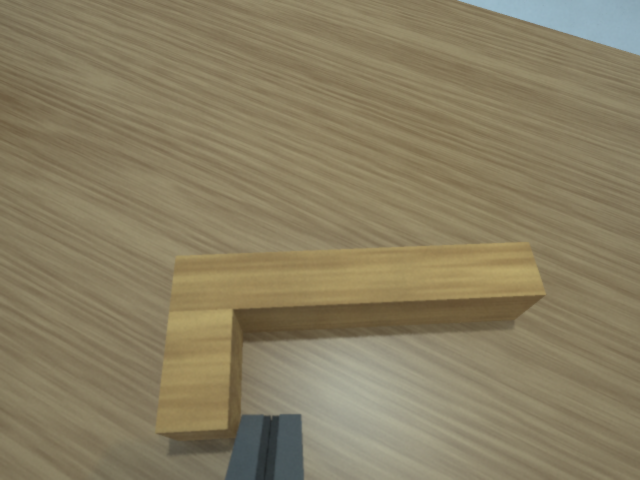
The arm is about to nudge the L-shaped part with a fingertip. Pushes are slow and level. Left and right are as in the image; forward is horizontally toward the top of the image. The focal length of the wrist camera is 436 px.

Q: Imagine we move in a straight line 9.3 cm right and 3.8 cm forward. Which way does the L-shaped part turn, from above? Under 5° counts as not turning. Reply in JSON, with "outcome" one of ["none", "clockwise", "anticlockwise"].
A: {"outcome": "none"}

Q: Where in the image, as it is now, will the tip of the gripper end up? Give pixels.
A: [572, 297]

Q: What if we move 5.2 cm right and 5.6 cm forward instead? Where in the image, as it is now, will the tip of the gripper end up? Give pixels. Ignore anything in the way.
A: [437, 247]
